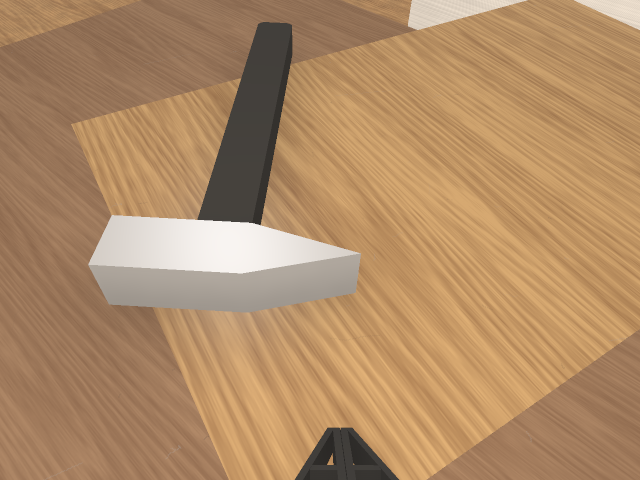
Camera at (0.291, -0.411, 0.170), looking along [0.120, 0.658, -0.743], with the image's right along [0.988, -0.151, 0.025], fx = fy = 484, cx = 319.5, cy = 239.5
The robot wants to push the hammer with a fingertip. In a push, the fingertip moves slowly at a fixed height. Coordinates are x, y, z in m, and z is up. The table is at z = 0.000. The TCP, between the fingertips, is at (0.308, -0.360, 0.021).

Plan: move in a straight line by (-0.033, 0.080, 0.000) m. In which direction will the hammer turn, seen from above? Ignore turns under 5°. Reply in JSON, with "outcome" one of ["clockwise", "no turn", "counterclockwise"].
{"outcome": "no turn"}

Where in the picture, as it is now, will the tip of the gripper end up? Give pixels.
(223, 250)

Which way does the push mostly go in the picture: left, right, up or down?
up

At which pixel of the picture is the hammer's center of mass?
(216, 243)

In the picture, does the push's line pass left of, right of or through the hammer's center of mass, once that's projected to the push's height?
Through it

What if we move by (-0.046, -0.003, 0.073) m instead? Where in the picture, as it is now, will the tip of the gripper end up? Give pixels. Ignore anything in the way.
(106, 341)
